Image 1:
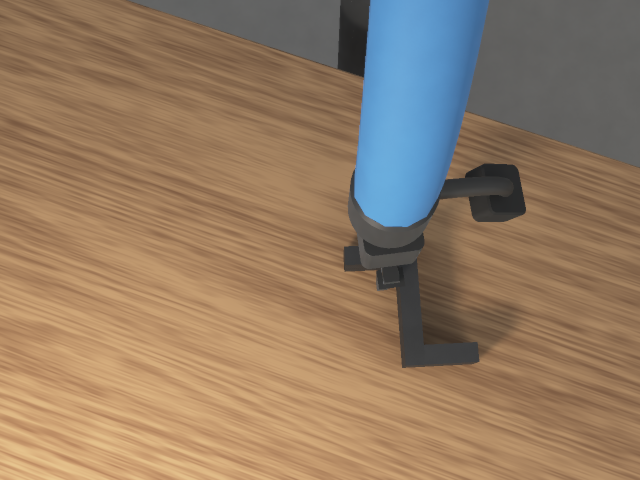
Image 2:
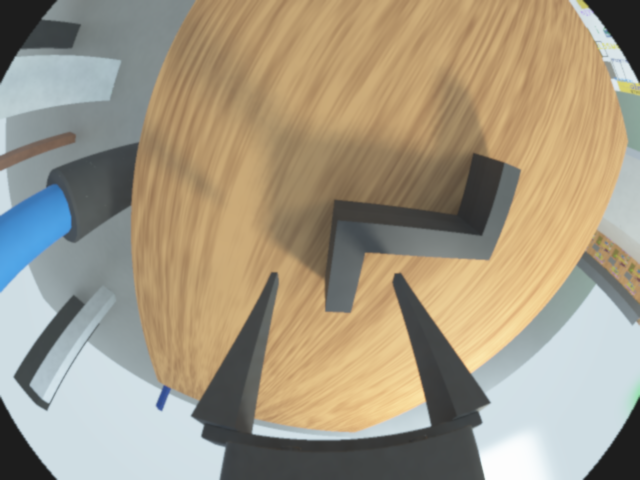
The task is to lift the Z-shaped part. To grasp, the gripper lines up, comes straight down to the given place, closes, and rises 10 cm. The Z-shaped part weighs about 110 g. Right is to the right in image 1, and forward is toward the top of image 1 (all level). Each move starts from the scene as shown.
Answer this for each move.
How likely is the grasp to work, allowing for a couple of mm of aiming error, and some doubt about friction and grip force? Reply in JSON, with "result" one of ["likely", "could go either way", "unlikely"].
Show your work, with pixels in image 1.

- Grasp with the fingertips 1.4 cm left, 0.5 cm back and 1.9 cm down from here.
Open fingertips: [355, 222] and [365, 294]
Their height above the table: 1.4 cm
Way in: clear.
The fingers overlap it by 2.0 cm from their tips.
Width at the pads: 1.8 cm
Once gripped, the pads press on it head-on.
Weight: about 110 g
Center of mass: [408, 305], 6.2 cm horizontally from the middle of where it's gripped
The pads can hold that.
Answer: {"result": "likely"}

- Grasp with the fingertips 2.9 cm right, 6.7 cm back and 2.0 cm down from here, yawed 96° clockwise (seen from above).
Open fingertips: [369, 324] and [443, 322]
Their height above the table: 1.3 cm
Way in: clear.
The fingers overlap it by 2.1 cm from their tips.
Width at the pads: 1.7 cm
Once gripped, the pads press on it head-on.
Weight: about 110 g
Center of mass: [408, 305], 1.6 cm horizontally from the middle of where it's gripped
The pads can hold that.
Answer: {"result": "likely"}

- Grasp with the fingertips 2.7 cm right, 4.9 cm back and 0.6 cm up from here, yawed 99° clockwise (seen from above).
Open fingertips: [368, 300] and [445, 302]
Their height above the table: 3.9 cm
Way in: clear.
Between the pads: nothing. They close 0.5 cm short of it.
Answer: {"result": "unlikely"}

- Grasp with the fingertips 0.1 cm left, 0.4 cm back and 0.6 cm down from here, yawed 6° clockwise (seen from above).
Open fingertips: [372, 218] and [375, 292]
Their height above the table: 2.7 cm
Way in: clear.
The fingers overlap it by 0.7 cm from their tips.
Width at the pads: 1.7 cm
Once gripped, the pads press on it head-on.
Weight: about 110 g
Center of mass: [408, 305], 5.5 cm horizontally from the middle of where it's gripped
The pads can hold that.
Answer: {"result": "likely"}

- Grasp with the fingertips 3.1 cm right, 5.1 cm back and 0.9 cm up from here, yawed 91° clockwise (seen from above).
Open fingertips: [372, 307] and [449, 299]
Their height above the table: 4.2 cm
Way in: clear.
Between the pads: nothing. They close 0.8 cm short of it.
Answer: {"result": "unlikely"}
